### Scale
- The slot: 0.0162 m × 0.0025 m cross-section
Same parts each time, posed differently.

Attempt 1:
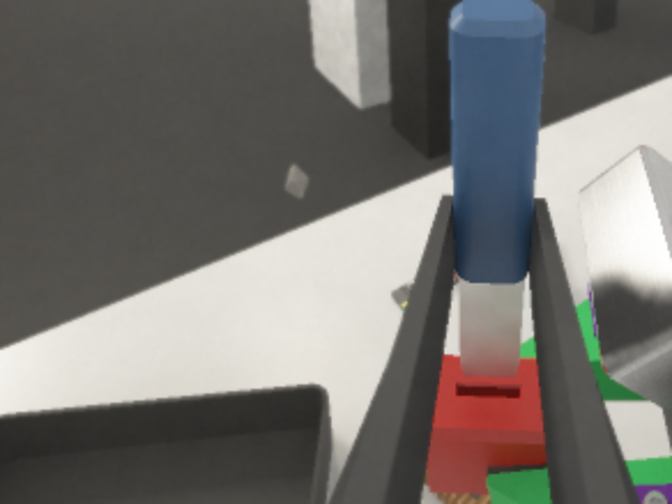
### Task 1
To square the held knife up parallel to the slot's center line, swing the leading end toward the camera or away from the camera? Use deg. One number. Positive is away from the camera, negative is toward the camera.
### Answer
0
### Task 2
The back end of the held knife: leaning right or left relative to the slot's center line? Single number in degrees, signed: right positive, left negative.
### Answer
0
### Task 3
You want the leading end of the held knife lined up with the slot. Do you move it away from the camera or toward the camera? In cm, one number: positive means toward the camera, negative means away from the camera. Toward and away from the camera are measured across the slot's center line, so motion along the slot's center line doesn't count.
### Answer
0.00
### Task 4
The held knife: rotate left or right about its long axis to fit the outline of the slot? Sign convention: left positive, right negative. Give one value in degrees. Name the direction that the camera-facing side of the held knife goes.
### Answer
0

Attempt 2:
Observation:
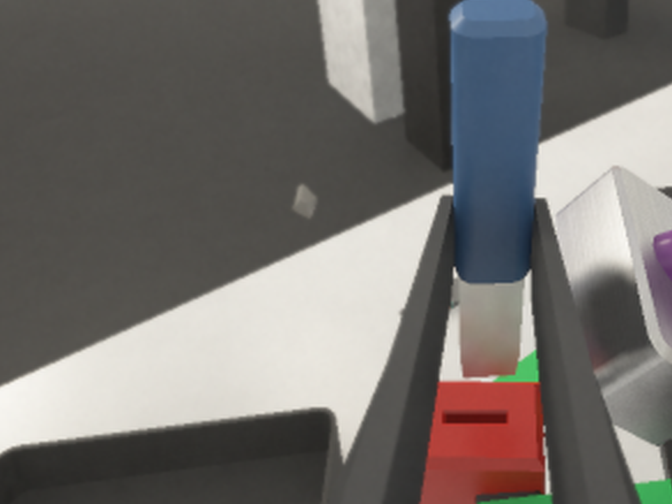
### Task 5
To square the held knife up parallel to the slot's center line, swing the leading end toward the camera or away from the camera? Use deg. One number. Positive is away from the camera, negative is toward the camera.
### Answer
-1
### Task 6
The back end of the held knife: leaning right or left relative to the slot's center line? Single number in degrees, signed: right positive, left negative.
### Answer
3
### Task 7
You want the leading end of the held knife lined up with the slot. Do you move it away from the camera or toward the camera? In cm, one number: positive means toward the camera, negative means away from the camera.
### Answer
0.30
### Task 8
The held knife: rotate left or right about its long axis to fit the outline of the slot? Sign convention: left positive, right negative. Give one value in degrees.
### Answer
5

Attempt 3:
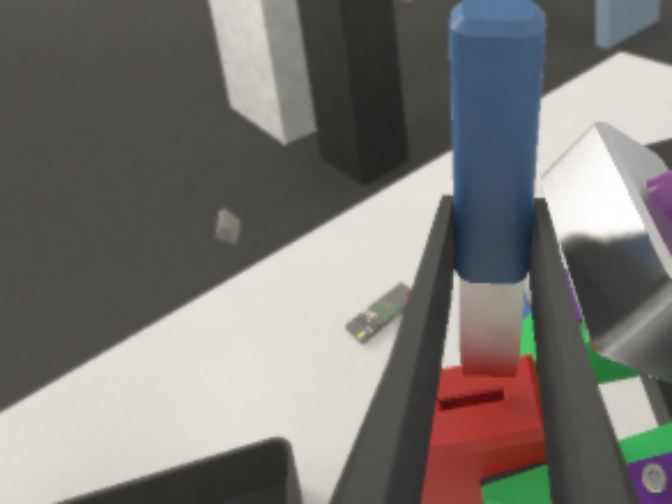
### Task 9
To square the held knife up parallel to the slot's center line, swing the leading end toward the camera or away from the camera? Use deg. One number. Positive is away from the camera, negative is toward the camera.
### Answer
-1
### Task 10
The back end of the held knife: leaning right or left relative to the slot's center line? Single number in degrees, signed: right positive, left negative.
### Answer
2
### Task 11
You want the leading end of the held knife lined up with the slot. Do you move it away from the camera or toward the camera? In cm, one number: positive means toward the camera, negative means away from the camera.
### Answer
0.38
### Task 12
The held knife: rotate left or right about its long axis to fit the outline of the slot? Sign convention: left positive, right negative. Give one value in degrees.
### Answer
-10

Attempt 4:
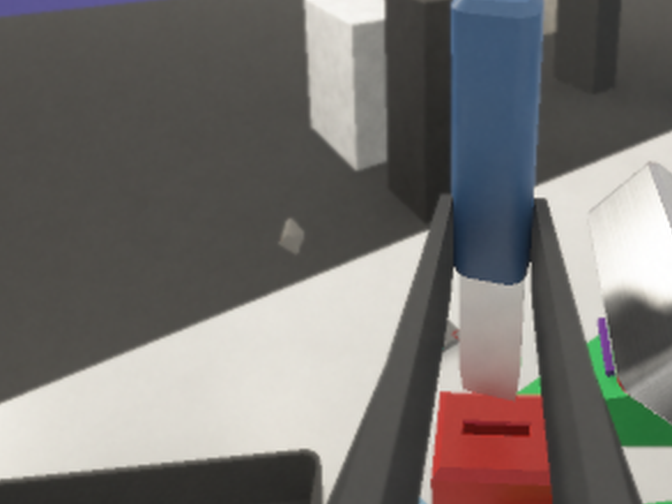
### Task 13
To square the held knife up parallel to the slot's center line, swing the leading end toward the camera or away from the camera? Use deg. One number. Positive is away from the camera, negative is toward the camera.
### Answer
0
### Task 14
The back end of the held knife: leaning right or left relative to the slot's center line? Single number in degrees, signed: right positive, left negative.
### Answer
0
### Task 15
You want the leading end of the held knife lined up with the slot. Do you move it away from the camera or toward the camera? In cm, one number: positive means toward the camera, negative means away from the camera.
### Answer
0.27
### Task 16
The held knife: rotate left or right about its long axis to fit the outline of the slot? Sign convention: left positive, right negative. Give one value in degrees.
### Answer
-11

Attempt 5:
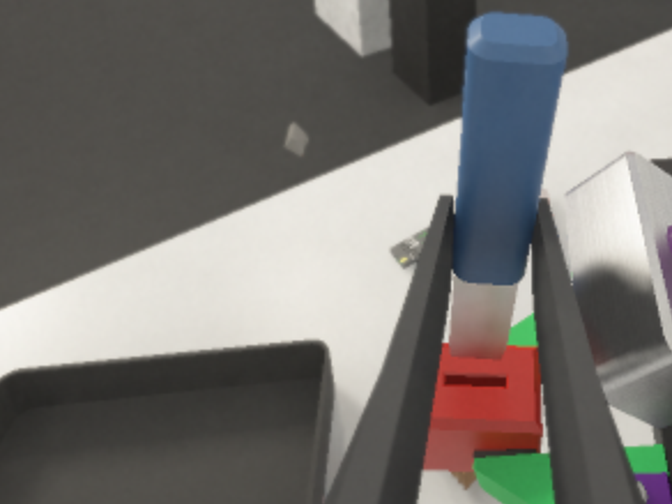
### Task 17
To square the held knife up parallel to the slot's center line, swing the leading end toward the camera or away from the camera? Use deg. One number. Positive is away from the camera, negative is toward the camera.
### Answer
0
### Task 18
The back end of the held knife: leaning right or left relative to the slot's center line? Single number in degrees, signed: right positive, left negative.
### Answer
4
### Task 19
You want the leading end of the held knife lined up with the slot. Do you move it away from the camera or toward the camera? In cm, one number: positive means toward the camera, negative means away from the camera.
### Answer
0.20
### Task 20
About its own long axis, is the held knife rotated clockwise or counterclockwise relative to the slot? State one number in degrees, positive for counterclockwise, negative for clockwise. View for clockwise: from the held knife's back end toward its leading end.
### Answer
0

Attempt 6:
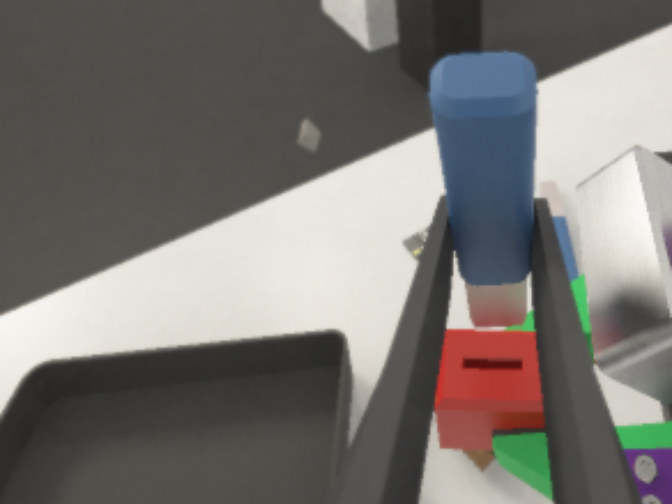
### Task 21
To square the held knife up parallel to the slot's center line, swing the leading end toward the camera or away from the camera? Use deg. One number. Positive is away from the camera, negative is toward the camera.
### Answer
-9
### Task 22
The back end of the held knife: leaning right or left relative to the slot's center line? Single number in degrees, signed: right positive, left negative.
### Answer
-2
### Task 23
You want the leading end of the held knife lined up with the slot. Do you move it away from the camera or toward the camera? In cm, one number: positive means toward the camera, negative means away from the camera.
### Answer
0.36
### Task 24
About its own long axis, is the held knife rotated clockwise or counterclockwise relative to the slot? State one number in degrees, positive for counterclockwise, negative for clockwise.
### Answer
4
